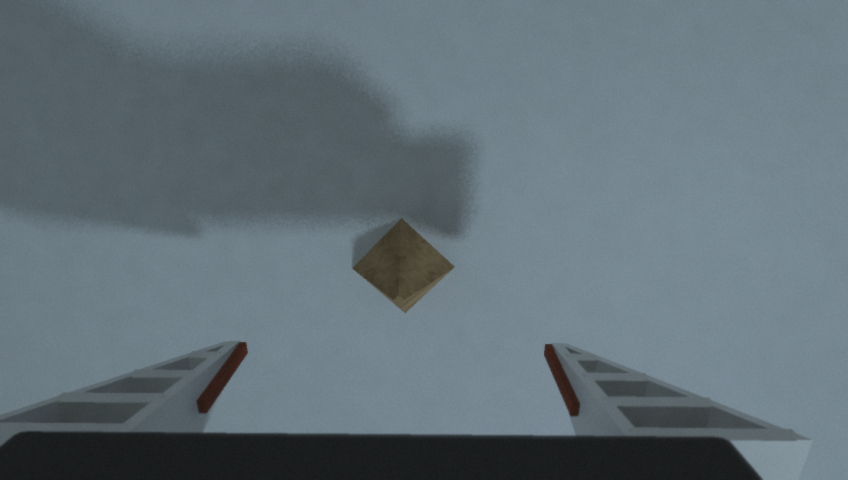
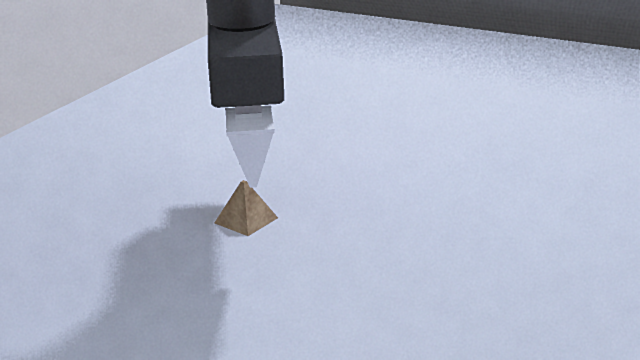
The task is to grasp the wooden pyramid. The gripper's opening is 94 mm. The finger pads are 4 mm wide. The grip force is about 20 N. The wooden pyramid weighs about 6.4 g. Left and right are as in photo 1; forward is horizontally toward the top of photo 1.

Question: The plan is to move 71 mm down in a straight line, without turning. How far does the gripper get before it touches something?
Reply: About 53 mm
